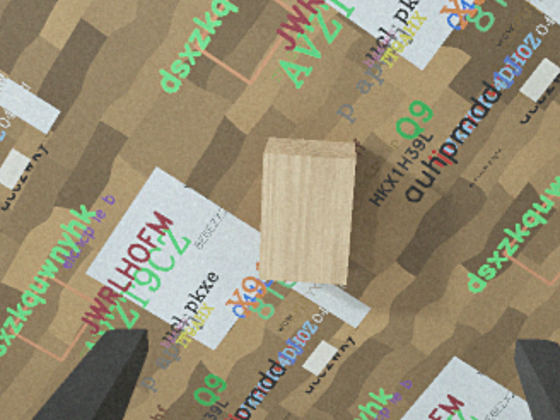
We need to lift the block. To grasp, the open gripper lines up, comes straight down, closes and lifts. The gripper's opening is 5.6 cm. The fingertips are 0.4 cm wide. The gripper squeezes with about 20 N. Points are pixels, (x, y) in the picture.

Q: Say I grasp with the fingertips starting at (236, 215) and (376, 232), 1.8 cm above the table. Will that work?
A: Yes.
